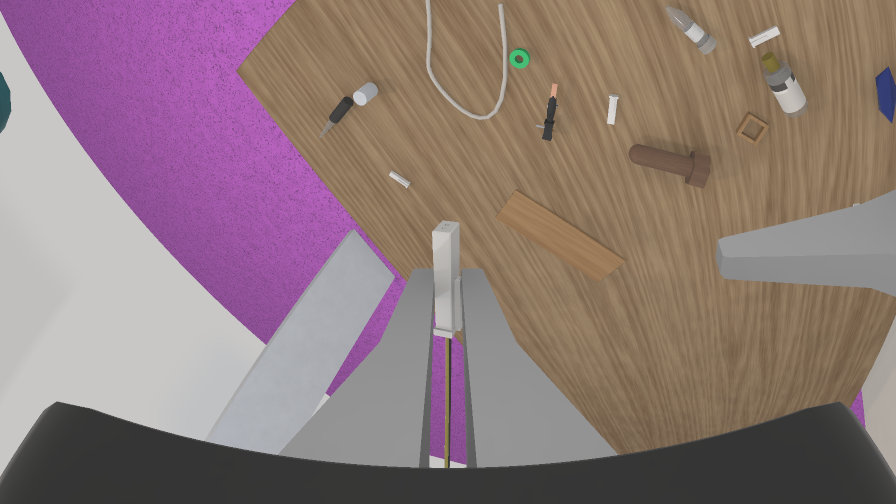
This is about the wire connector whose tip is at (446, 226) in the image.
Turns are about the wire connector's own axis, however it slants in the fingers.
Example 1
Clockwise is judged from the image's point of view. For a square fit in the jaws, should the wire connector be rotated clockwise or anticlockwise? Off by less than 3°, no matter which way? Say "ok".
anticlockwise

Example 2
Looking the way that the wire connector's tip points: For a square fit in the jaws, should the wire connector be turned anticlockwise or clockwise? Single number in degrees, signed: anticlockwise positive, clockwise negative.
-19

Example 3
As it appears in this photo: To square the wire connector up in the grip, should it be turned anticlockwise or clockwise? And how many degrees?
19° anticlockwise
